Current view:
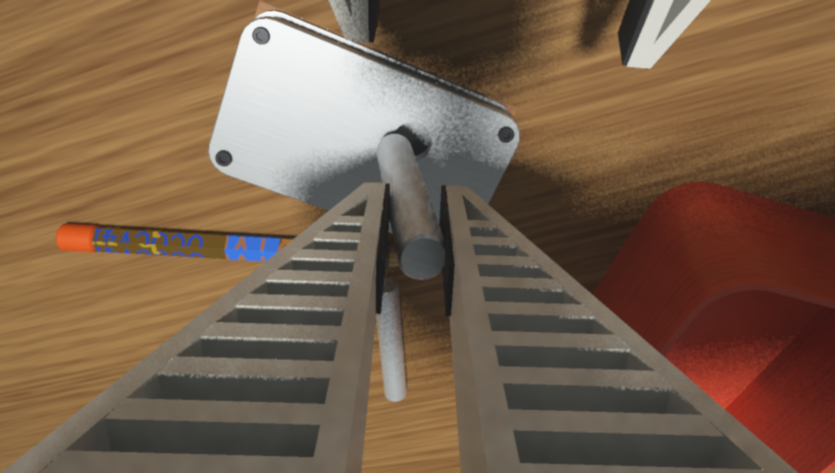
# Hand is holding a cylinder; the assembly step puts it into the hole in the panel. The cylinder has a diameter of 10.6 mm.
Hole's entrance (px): (411, 142)
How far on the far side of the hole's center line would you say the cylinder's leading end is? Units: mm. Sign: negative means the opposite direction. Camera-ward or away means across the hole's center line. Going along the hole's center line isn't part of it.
-1
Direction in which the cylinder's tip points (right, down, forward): [-0.12, -0.44, 0.89]
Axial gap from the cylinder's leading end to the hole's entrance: 8 mm
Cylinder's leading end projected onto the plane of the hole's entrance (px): (393, 142)
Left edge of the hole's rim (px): (391, 144)
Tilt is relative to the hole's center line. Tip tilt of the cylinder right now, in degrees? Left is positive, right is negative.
+4°
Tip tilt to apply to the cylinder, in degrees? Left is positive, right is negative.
-4°
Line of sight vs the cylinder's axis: 19°
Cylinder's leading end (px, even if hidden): (393, 150)
